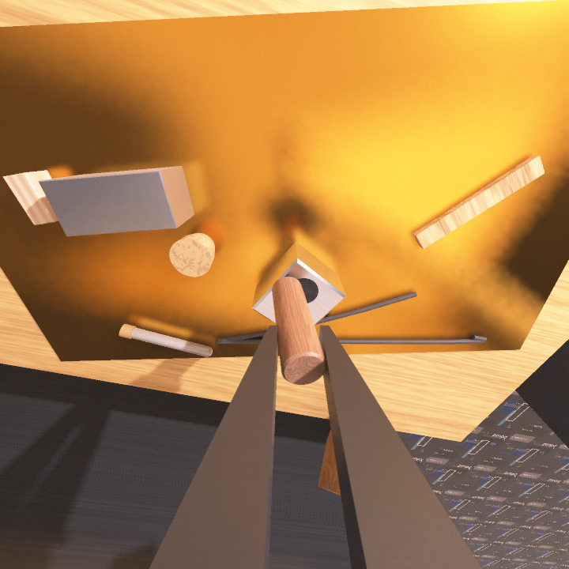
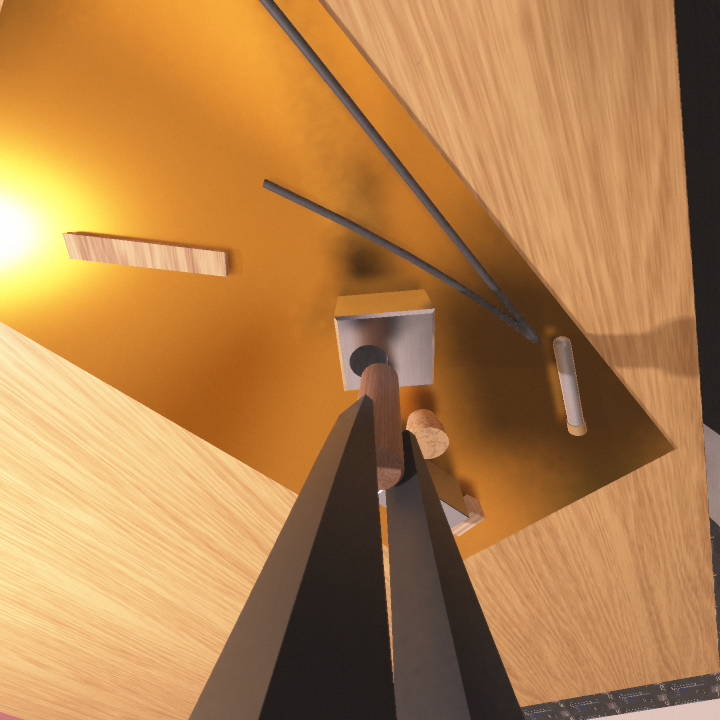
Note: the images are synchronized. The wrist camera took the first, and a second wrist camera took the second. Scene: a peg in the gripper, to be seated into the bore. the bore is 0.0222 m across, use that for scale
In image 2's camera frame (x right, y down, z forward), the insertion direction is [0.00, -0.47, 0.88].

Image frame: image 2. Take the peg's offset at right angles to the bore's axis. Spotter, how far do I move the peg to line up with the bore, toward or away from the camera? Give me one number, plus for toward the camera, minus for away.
+11 mm
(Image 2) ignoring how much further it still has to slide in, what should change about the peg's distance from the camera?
make it closer
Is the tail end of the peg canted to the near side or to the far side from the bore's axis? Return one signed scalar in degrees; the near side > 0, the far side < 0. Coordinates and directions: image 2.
6
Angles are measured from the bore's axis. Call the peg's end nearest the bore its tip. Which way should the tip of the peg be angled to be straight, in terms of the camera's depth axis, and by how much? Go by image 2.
Toward the camera, 6°
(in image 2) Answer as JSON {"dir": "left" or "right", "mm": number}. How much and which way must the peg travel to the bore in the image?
{"dir": "left", "mm": 6}
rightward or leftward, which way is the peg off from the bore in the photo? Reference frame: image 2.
rightward
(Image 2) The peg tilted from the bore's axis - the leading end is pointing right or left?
Right
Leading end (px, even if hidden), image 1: (286, 289)
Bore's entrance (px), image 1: (303, 291)
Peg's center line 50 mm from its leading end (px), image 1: (297, 336)
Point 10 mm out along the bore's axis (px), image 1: (304, 298)
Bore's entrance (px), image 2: (368, 362)
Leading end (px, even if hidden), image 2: (379, 379)
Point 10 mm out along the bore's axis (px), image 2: (369, 371)
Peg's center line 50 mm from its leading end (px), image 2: (377, 431)
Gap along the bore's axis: 1 mm
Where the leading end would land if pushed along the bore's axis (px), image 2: (379, 377)
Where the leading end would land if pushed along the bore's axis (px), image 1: (286, 288)
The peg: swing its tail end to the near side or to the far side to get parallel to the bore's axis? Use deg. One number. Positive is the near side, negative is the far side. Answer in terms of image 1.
1
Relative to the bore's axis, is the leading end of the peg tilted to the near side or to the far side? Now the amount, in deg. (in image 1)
Near side, 1 degree
